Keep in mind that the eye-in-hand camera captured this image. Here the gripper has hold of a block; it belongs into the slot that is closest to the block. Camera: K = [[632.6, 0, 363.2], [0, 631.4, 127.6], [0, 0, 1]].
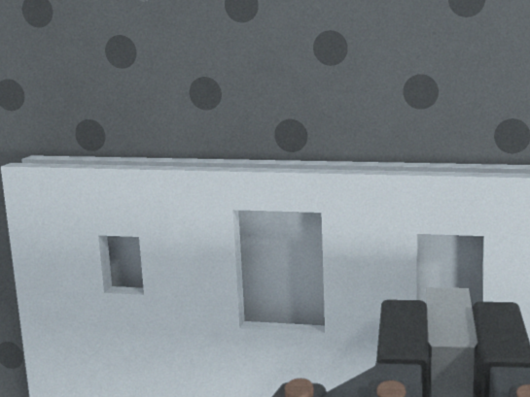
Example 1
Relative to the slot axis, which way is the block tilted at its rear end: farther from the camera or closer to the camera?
Farther

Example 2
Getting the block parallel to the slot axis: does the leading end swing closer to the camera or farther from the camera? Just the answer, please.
Farther

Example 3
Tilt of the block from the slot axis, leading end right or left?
Left

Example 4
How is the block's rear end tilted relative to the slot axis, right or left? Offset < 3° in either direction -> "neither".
Right

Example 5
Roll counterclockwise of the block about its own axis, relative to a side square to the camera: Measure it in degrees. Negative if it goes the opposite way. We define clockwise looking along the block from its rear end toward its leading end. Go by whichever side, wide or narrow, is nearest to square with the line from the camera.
-5

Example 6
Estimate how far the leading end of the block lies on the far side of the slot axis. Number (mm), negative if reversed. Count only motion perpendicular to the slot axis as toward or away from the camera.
+5

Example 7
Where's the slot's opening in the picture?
(449, 279)

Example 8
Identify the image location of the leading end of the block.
(446, 318)

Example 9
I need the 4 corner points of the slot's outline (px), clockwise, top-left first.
(416, 233), (484, 236), (482, 325), (416, 321)

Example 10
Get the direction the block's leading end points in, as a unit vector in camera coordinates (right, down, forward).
[0.07, -0.27, 0.96]

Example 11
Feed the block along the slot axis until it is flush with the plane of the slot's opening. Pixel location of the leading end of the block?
(447, 299)

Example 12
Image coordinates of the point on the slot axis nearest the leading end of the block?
(449, 297)

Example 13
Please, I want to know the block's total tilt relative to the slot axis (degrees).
6
